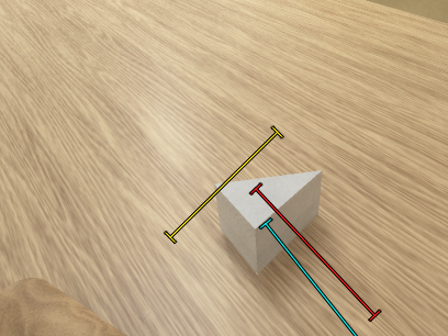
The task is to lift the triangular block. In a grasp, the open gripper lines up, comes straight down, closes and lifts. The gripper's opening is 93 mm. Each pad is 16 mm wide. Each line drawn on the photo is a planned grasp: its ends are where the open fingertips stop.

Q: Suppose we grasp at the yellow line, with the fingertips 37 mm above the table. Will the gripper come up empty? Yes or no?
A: Yes
